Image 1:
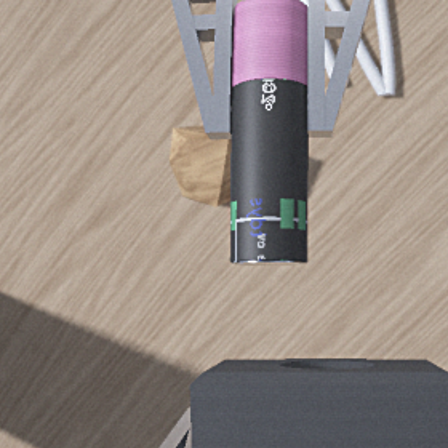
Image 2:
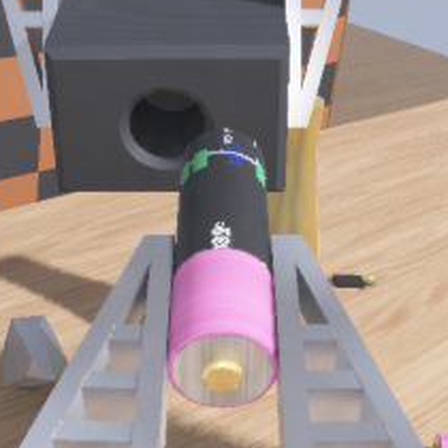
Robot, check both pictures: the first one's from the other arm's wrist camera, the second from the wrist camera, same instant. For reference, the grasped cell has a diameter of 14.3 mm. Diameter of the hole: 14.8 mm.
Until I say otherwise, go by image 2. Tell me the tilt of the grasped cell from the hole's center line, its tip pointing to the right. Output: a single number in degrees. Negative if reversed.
0

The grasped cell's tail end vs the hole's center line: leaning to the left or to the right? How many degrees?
0 degrees

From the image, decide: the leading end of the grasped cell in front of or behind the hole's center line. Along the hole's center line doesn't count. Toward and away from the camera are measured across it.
In front

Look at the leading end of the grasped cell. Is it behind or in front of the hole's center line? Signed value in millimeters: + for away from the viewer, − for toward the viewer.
-5

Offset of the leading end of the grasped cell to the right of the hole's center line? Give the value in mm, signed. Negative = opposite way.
10

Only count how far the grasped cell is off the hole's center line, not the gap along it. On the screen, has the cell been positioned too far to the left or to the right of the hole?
It has been positioned too far to the right.
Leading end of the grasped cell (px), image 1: [269, 264]
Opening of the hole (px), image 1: [326, 364]
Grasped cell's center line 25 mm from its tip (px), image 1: [269, 130]
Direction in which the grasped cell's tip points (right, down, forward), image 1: [0.00, 0.99, 0.10]
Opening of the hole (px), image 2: [167, 129]
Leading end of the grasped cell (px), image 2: [222, 164]
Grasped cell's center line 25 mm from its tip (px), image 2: [222, 253]
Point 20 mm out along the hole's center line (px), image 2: [161, 187]
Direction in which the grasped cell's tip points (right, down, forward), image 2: [0.02, -0.56, 0.83]
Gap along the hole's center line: 19 mm
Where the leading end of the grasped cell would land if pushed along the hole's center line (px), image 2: [222, 111]
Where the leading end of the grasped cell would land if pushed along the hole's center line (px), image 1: [269, 366]

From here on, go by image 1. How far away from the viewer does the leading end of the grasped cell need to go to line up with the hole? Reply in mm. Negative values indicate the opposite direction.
4

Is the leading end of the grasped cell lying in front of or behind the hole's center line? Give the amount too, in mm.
4 mm in front
